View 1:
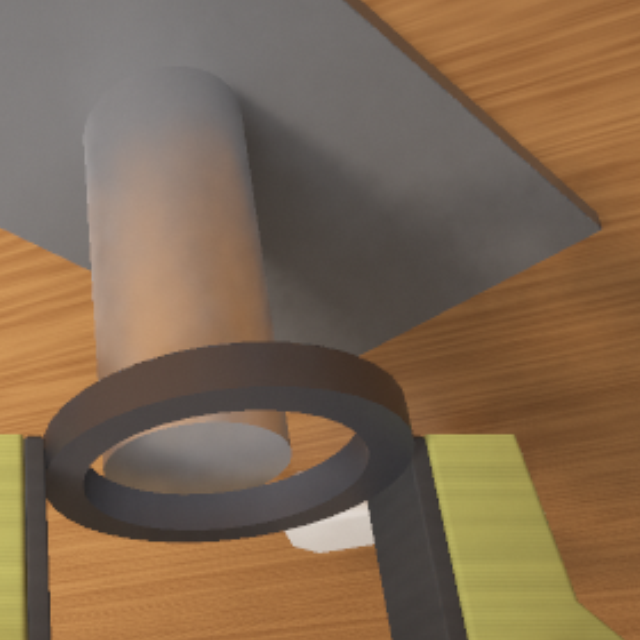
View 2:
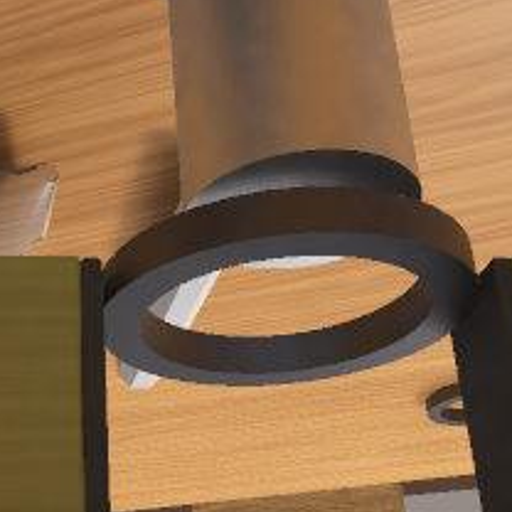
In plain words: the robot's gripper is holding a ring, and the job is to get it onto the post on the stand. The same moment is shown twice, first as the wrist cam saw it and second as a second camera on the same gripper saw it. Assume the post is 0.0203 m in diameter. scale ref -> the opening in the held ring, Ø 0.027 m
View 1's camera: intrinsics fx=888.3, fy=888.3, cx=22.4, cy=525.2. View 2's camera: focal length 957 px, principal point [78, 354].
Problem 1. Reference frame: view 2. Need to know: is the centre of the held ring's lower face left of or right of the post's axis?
left
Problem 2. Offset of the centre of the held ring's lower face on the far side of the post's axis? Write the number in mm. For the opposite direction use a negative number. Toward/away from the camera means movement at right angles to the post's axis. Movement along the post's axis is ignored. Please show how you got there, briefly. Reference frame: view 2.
View 2: leading end at [277, 281], post at [299, 215]
View 1: leading end at [217, 439], post at [195, 466]
Let g be the gap along the axis, d the offset away from view 2's camera, and s the offset to the right in view 2
s ≈ -2.6 mm
In view 2 it looks 5.9 mm out along the axis: 0.87 g + 0.49 d + 0.01 s = 5.9
In view 1 it looks -2.5 mm out along the axis: 0.91 g - 0.42 d + 0.01 s = -2.5
Solving: g = 1.6 mm, d = 9.3 mm
Answer: 9.3
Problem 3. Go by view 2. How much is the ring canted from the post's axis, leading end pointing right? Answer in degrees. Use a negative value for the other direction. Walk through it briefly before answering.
Leading end at [277, 281]
10 mm back along its center line: [288, 379]
If it were straight, that would be at [288, 379]
The difference has a component of 0.0 px left
At about 11.11 px/mm, that's 0.0 / 11.11 = 0.0 mm
Its tail end leans asin(0.0 / 10) = 0° that way
Answer: 0
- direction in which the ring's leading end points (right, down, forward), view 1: [-0.02, -0.93, 0.37]
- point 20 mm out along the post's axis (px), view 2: [326, 435]
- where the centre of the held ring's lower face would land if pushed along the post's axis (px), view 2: [276, 266]
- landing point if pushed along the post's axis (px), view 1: [215, 424]
